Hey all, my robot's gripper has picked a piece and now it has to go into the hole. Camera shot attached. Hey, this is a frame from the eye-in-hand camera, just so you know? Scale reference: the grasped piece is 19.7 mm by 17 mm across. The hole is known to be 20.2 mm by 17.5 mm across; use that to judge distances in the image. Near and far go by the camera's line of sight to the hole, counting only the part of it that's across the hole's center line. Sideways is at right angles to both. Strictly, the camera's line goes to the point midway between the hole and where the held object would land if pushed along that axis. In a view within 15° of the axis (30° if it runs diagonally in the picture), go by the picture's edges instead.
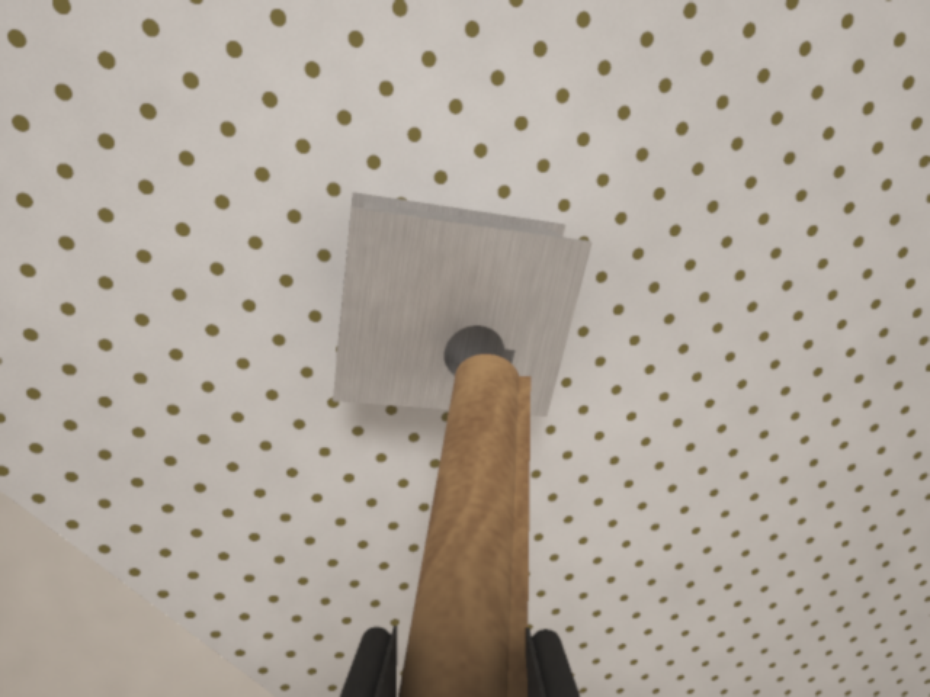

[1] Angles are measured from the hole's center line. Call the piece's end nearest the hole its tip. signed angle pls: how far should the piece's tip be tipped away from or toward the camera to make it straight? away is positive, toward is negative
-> +6°

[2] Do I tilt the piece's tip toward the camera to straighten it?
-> No.

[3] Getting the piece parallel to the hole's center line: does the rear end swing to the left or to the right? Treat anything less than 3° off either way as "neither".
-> right

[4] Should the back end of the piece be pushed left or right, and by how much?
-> Right, 18°

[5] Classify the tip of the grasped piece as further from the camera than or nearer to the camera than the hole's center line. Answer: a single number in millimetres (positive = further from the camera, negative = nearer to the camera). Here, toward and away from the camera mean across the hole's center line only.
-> +1.4

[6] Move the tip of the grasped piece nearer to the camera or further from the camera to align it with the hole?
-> nearer

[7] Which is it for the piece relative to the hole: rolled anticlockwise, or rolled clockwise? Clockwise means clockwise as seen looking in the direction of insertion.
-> anticlockwise
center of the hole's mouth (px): (474, 354)
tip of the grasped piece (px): (487, 380)
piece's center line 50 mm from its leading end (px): (470, 542)
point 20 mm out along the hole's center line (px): (488, 386)
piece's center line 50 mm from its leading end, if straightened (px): (540, 501)
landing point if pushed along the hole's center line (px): (477, 358)
